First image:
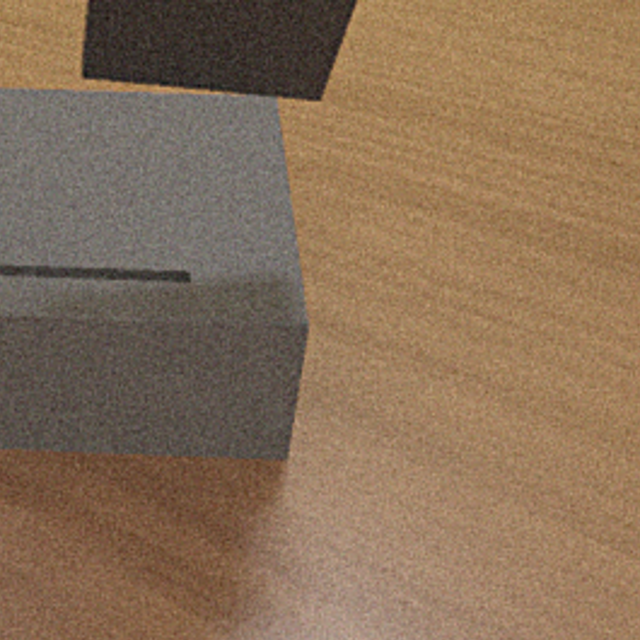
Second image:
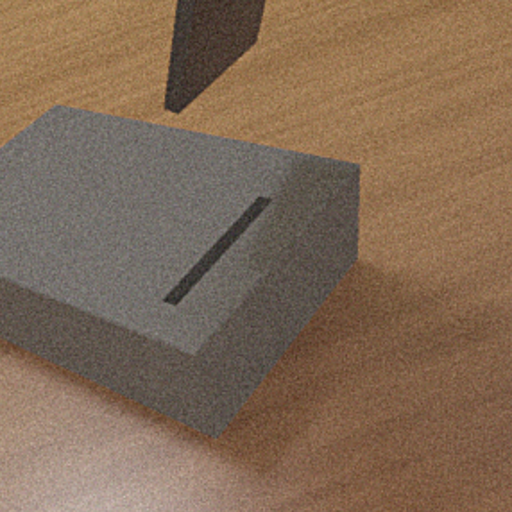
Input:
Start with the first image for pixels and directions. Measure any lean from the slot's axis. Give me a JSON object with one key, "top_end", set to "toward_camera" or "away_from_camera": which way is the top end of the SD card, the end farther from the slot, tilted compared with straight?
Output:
{"top_end": "toward_camera"}
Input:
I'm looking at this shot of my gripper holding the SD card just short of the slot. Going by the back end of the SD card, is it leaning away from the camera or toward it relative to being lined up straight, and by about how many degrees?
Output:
Toward the camera, 17.4°
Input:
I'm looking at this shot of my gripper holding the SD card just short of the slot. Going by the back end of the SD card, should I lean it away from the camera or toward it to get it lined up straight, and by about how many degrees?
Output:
Away from the camera, 17.4°
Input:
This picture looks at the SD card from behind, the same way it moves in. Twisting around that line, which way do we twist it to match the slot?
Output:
Clockwise.
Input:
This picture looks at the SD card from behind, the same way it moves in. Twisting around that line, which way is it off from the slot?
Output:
Counterclockwise.
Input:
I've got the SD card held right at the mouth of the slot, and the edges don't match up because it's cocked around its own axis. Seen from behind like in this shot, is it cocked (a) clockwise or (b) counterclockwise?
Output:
b
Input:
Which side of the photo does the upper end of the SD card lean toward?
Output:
The right.
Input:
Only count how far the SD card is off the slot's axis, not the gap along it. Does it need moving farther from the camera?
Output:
No.
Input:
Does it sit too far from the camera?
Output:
Yes.
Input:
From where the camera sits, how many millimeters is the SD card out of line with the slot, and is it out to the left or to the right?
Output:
13 mm, to the right
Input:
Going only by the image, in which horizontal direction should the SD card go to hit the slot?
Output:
Leftward
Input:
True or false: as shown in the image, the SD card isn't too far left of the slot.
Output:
True
